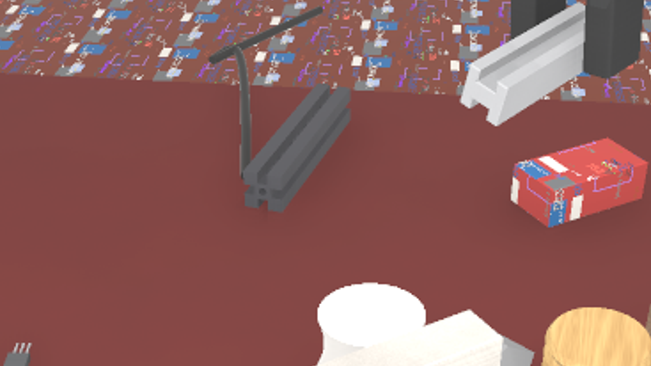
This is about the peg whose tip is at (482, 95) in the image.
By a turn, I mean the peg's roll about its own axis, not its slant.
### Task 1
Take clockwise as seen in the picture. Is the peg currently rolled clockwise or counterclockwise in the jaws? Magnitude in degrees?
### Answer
18° clockwise

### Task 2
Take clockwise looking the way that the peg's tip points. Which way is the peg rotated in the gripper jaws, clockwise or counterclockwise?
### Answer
Counterclockwise

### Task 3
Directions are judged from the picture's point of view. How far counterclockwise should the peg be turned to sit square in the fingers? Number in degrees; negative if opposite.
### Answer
18

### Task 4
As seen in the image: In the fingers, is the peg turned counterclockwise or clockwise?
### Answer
Clockwise
